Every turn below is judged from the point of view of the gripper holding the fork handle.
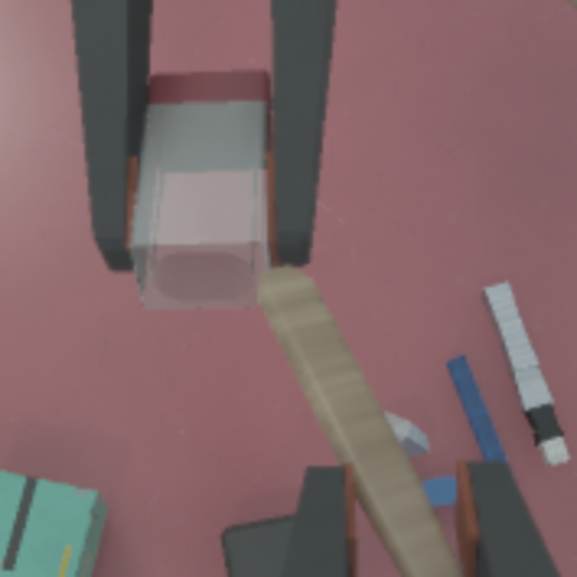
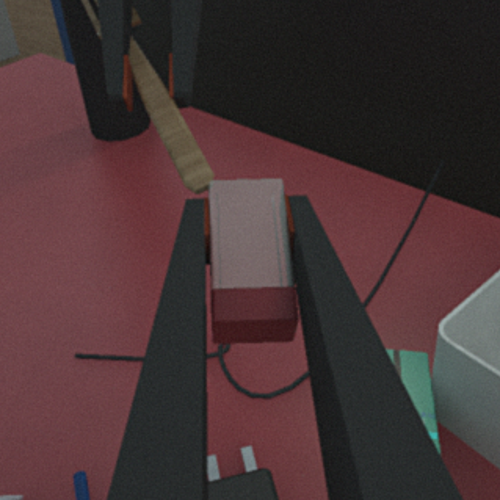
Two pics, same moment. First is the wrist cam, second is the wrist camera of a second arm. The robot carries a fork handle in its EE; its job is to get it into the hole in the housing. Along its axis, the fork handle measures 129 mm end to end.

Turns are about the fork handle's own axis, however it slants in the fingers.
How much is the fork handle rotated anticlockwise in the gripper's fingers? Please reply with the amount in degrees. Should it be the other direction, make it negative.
-9
